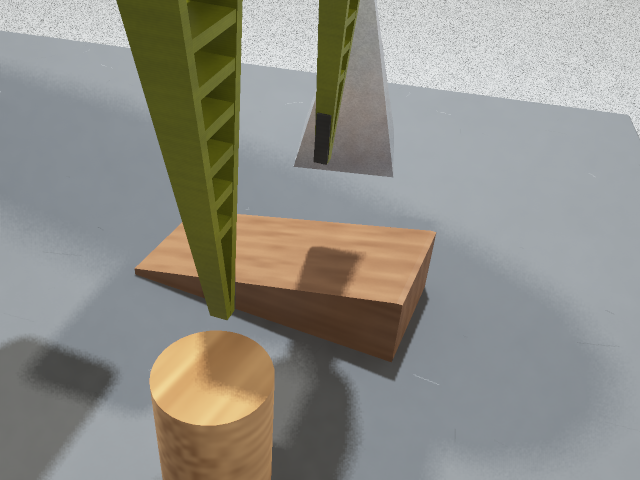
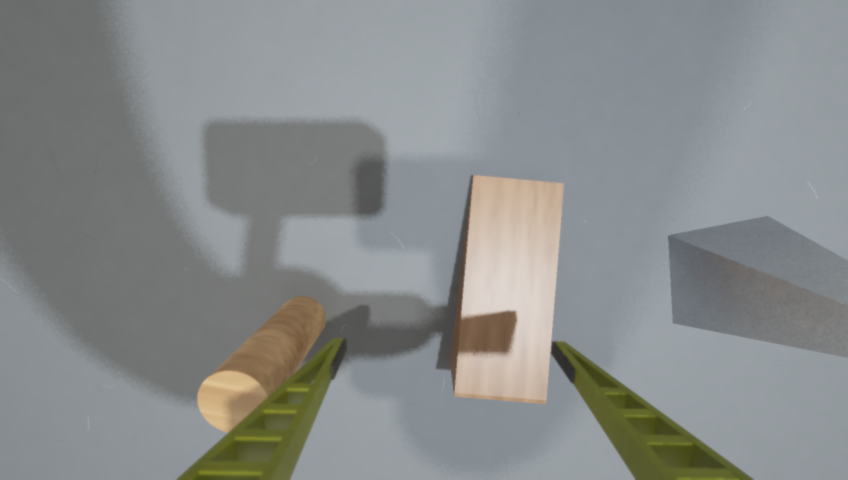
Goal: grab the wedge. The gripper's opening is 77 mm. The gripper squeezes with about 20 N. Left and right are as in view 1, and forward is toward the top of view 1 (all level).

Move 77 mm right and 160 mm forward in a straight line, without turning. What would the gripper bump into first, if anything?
Nothing
